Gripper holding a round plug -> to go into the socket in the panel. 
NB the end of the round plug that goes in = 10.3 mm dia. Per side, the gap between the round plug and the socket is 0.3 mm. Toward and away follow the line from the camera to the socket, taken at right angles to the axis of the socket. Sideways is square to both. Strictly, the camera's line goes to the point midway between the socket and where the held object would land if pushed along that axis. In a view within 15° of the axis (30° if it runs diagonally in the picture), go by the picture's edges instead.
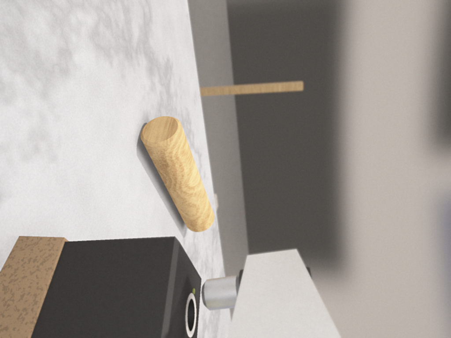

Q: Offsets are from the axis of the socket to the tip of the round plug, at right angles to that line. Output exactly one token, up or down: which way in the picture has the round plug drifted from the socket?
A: up
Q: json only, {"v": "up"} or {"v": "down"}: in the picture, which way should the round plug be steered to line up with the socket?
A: {"v": "down"}
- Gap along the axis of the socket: 6 mm
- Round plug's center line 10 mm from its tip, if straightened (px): (233, 294)
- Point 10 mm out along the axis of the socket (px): (218, 314)
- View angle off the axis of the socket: 75 degrees
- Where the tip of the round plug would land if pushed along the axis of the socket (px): (188, 295)
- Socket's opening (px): (191, 314)
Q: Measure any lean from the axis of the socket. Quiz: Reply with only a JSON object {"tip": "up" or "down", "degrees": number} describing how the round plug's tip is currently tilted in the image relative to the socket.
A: {"tip": "down", "degrees": 5}
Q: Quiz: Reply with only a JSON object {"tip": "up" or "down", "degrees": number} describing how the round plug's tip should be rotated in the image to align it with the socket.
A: {"tip": "up", "degrees": 5}
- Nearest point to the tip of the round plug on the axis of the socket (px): (207, 314)
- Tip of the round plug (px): (204, 295)
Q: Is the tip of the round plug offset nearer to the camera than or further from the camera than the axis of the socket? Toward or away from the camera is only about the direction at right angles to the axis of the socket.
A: Nearer
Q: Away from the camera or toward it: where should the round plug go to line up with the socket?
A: Away from it
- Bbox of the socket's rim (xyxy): [187, 298, 194, 331]
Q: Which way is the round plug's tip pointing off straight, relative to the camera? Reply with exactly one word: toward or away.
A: away
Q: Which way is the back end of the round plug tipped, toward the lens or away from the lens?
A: Toward the lens
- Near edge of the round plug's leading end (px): (201, 295)
